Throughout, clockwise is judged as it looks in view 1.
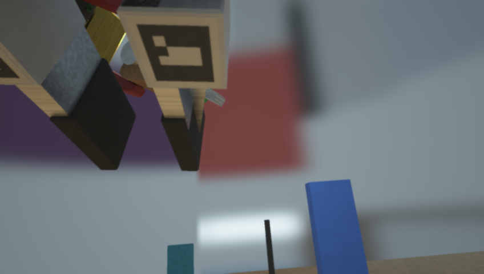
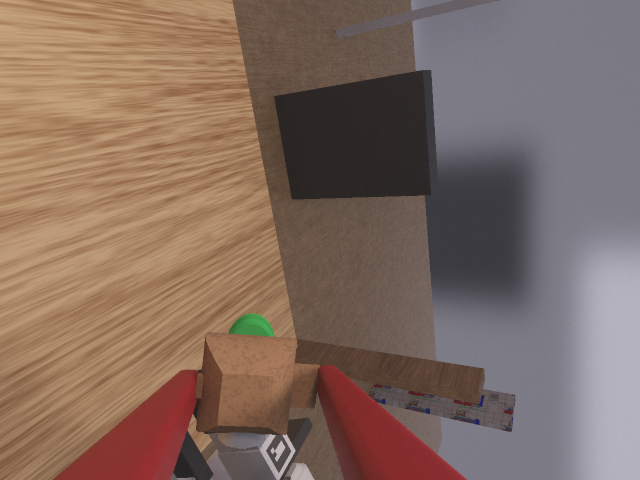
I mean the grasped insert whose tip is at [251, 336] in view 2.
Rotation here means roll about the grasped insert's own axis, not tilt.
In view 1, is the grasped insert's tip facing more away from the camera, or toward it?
Toward
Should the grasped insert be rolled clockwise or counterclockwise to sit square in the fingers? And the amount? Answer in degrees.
Clockwise, 5 degrees
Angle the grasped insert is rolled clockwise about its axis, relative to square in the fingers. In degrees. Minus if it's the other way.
-5
